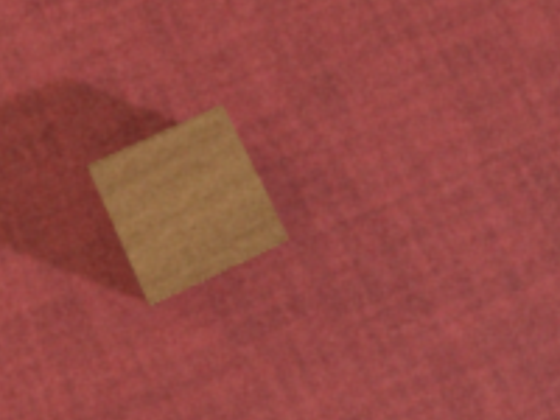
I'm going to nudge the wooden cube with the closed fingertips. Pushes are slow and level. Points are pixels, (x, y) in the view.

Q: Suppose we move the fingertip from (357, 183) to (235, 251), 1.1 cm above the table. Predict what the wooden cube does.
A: It slides, and turns clockwise by about 20° (seen from above).

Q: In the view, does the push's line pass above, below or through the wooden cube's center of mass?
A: Below it

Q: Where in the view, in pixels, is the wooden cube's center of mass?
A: (185, 210)

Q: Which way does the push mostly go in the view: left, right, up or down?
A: left
